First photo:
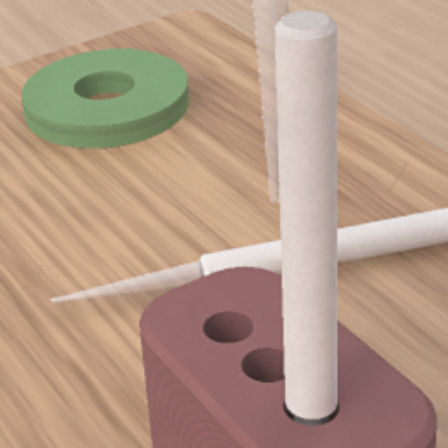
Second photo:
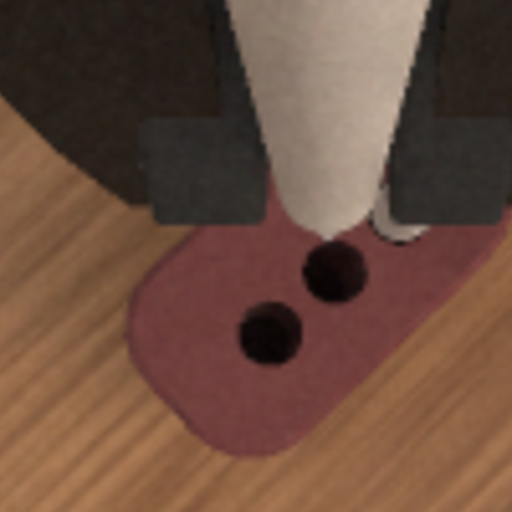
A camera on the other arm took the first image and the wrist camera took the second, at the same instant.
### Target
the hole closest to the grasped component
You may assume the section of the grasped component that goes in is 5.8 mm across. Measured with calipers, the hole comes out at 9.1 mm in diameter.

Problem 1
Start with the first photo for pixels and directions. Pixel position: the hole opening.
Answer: [267, 364]
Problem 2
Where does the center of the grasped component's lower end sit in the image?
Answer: [274, 200]
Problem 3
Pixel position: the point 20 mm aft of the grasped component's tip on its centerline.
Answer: [272, 85]
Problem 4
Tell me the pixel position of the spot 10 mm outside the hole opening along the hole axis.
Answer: [265, 318]
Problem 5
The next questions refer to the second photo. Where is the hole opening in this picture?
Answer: [335, 272]
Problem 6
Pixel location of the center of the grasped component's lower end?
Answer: [327, 236]
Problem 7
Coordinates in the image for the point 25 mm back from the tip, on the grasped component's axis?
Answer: [327, 205]
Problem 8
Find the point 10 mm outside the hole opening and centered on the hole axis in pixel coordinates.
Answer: [342, 266]
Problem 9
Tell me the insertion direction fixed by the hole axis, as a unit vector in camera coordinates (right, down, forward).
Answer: [-0.08, 0.15, 0.99]
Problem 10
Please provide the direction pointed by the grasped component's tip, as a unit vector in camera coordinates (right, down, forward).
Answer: [0.00, 0.15, 0.99]
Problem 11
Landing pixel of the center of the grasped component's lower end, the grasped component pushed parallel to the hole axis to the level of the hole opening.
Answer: [308, 262]
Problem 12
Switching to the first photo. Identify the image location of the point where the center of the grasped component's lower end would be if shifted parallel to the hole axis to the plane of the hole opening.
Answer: [278, 351]
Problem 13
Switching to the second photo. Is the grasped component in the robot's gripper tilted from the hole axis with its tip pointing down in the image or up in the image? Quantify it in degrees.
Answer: 0.0 degrees
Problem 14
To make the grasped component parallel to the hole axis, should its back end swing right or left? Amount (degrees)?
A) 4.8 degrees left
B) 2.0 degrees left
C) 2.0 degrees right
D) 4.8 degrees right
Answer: D
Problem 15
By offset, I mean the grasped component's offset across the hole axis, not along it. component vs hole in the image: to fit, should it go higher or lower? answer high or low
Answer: low
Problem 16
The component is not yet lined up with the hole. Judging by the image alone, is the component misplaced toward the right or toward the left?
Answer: Toward the left
